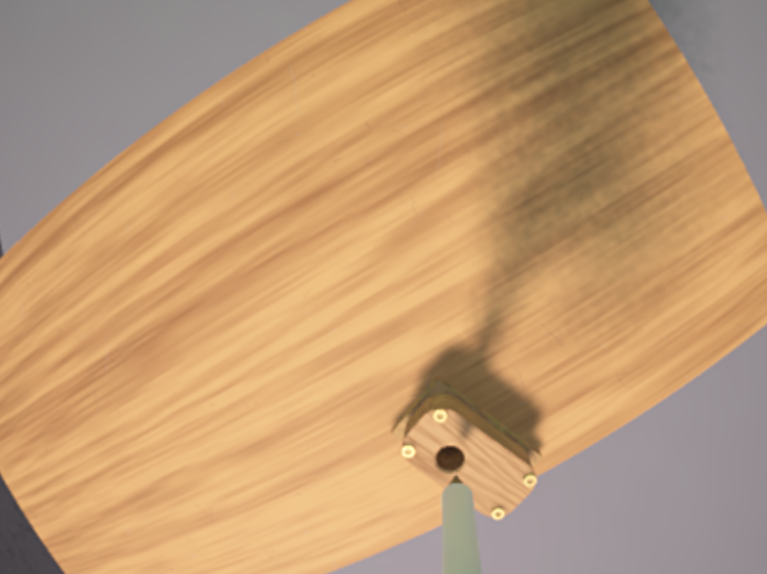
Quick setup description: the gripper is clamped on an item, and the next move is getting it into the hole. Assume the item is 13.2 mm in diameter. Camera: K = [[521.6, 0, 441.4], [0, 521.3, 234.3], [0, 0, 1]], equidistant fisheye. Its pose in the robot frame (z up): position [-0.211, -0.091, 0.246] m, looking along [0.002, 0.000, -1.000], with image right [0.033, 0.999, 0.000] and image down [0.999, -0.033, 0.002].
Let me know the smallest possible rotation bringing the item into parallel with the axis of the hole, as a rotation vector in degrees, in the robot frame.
[0, -2, 0]
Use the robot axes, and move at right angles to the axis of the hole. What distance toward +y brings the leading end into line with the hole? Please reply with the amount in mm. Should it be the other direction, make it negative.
-2
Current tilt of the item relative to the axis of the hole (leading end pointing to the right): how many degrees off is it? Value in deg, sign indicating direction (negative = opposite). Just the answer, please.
0
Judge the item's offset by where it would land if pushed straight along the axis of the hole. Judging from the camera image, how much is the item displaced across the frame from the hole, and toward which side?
2 mm toward the right
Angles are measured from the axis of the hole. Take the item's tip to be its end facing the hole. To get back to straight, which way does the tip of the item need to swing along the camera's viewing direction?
Away from the camera
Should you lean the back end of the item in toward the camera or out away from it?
toward
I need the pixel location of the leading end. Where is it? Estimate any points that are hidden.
(455, 476)
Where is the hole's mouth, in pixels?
(450, 459)
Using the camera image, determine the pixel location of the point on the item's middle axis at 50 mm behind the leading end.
(459, 538)
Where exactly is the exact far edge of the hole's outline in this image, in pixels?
(450, 471)
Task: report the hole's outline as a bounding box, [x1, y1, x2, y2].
[435, 446, 464, 471]
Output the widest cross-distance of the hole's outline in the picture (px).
29 px
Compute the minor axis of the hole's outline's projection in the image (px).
26 px
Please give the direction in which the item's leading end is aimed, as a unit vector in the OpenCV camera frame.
[-0.01, -0.04, 1.00]
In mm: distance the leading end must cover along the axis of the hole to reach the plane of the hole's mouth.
15 mm
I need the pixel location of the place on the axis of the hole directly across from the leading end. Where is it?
(450, 472)
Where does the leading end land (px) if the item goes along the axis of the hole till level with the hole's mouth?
(455, 462)
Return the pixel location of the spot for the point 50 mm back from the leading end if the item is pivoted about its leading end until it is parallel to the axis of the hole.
(459, 534)
